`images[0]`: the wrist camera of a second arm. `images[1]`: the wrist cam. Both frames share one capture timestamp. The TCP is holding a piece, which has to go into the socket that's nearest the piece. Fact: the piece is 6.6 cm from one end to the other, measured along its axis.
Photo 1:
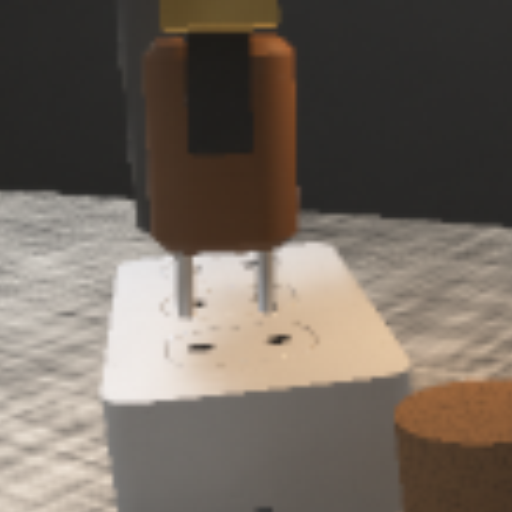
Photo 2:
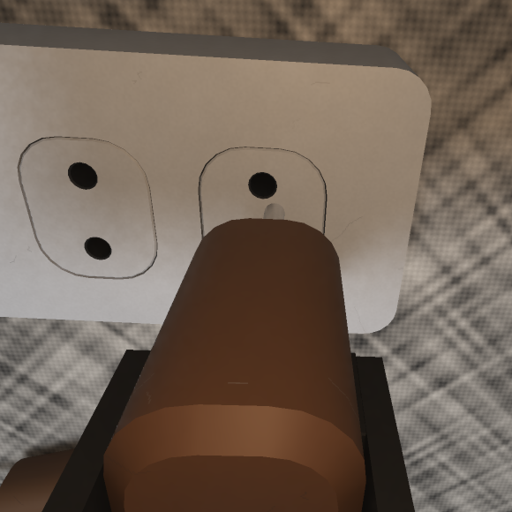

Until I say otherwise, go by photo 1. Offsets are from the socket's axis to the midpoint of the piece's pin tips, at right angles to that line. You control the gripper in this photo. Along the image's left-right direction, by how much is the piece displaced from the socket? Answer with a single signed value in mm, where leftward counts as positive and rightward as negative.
+2.4 mm

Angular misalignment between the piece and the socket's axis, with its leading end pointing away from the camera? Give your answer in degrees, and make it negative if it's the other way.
1

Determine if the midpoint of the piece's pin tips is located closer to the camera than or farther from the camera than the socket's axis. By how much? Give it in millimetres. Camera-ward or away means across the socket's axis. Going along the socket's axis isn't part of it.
3.5 mm closer

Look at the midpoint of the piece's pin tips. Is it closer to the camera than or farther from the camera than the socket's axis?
closer

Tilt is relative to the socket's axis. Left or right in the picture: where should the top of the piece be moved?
Left

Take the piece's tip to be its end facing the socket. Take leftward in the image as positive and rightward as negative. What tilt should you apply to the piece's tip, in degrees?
-3°
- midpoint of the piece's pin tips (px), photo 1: [227, 315]
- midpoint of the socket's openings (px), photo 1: [239, 343]
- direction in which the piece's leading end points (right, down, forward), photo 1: [0.03, 0.97, 0.24]
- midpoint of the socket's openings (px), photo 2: [262, 222]
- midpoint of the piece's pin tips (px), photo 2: [274, 250]
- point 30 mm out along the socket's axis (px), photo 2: [245, 298]
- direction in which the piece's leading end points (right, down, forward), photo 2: [-0.02, -0.46, 0.89]
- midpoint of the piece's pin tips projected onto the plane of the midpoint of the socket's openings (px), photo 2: [277, 232]
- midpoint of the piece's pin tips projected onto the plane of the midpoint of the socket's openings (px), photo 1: [230, 348]
